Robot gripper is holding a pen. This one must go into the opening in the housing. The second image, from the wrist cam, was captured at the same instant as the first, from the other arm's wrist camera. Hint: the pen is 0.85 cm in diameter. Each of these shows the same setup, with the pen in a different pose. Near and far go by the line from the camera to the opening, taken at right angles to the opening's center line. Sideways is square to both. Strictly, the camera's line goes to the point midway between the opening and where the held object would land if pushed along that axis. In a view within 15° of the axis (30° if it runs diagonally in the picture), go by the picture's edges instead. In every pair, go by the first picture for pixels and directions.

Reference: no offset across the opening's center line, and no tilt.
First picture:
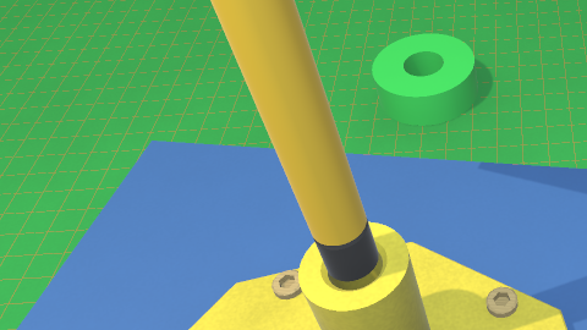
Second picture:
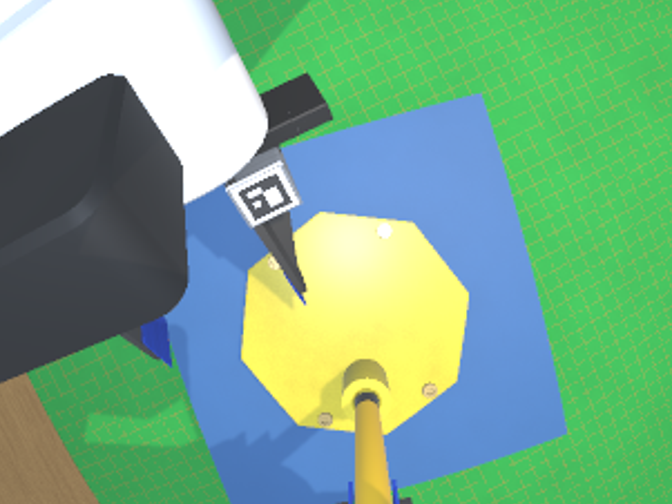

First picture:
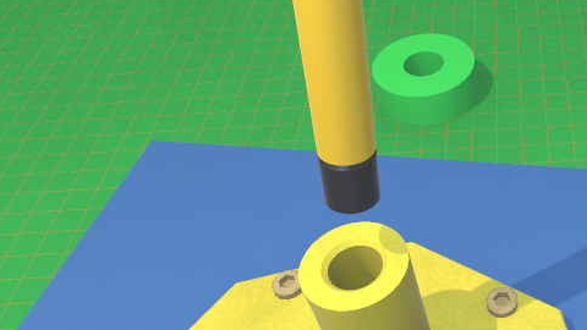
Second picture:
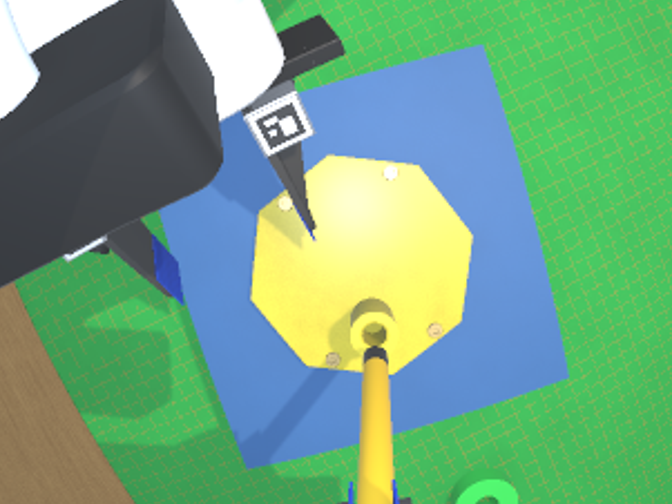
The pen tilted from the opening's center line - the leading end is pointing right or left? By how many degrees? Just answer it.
9 degrees left
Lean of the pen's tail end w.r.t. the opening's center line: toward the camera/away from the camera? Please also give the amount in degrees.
5 degrees away
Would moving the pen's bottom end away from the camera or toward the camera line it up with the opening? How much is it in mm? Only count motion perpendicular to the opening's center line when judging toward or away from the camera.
3 mm toward
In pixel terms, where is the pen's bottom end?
x=353, y=200
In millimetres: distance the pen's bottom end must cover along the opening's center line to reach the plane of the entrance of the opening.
12 mm
